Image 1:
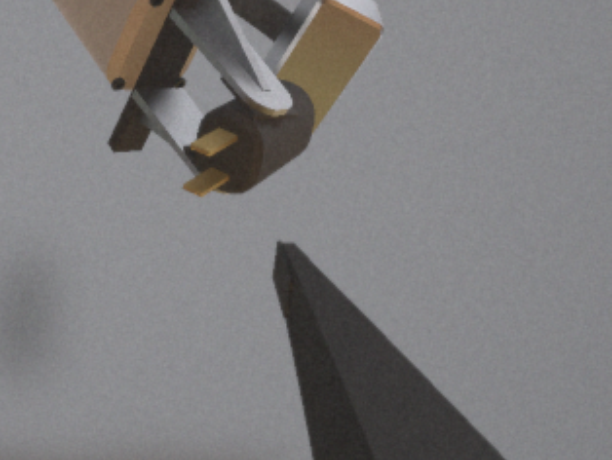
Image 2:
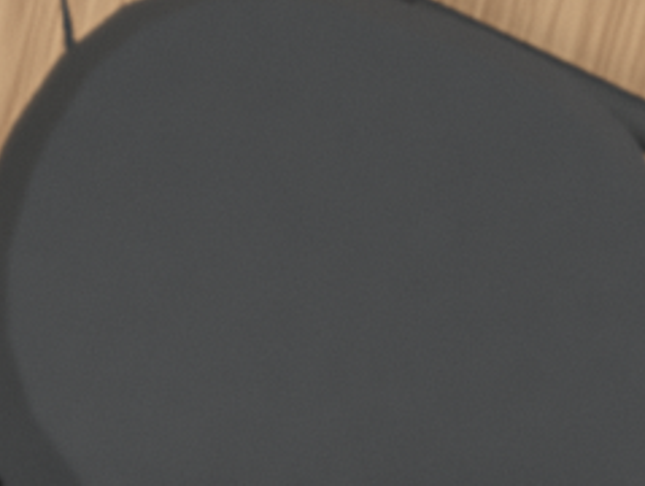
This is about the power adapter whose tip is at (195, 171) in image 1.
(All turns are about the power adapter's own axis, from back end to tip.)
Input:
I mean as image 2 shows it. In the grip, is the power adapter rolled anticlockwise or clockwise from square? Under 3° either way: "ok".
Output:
Clockwise
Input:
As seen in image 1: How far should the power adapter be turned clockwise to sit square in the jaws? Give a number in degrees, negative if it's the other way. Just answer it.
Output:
+18
